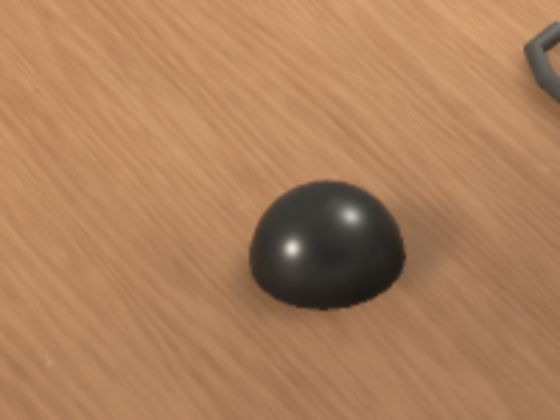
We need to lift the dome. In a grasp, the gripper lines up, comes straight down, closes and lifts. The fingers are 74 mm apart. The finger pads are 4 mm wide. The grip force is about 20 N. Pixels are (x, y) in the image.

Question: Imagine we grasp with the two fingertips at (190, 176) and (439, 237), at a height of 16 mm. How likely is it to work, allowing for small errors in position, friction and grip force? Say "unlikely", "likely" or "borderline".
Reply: unlikely
